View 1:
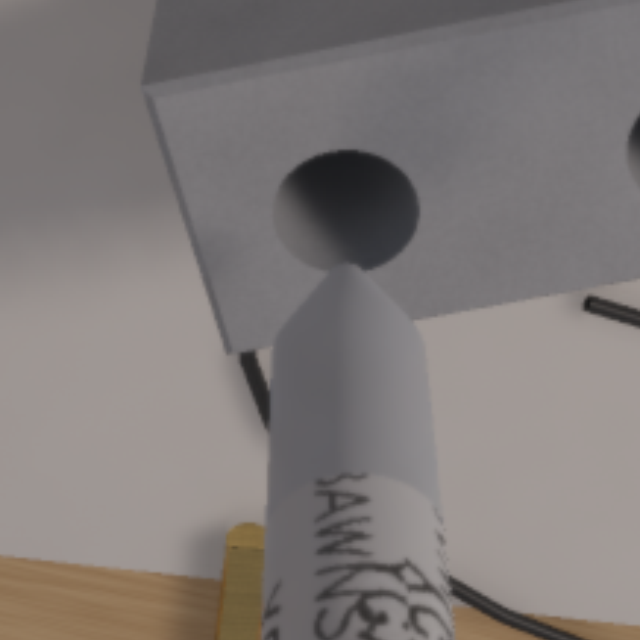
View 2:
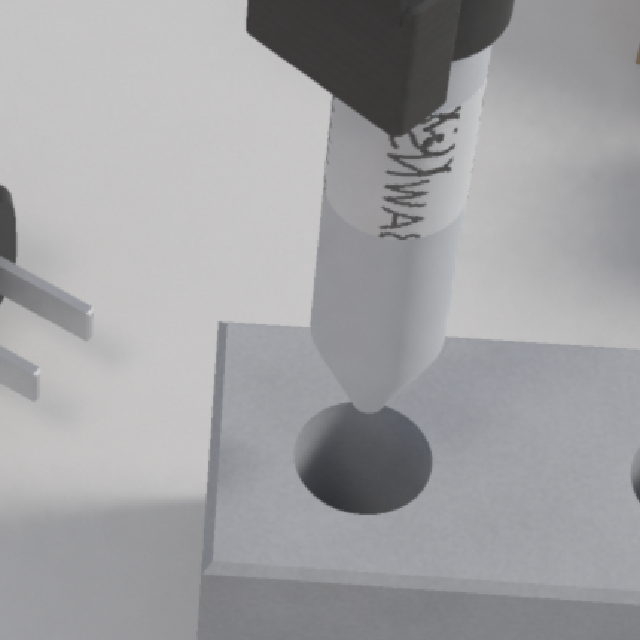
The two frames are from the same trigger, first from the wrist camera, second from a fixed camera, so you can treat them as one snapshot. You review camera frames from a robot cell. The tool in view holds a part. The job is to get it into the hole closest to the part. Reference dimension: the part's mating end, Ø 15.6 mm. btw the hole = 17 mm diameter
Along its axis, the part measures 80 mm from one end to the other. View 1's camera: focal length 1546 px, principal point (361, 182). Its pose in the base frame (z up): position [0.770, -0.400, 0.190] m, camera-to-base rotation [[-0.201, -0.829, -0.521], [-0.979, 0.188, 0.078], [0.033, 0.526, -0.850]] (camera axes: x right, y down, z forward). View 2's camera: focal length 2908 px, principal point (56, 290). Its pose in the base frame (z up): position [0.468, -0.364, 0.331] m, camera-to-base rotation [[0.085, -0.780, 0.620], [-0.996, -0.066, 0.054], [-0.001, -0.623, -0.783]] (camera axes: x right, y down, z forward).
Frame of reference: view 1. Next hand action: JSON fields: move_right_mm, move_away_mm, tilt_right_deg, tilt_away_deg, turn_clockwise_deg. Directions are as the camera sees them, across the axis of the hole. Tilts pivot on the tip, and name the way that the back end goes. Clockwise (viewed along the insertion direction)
{"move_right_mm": 0.3, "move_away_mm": -0.4, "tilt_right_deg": 0, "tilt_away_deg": 0, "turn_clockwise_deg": 0}
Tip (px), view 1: (346, 278)
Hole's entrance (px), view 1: (346, 213)
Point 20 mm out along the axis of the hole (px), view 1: (350, 318)
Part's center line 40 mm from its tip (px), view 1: (355, 546)
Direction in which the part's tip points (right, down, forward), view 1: [-0.03, -0.53, 0.85]
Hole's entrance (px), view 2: (362, 457)
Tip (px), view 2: (368, 399)
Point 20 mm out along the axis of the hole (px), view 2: (376, 358)
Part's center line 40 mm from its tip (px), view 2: (396, 180)
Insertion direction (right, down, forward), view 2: [0.00, 0.62, 0.78]
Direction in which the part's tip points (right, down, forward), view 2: [0.01, 0.62, 0.78]
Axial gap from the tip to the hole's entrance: 12.3 mm
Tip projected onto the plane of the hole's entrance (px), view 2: (359, 459)
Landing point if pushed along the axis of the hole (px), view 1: (343, 216)
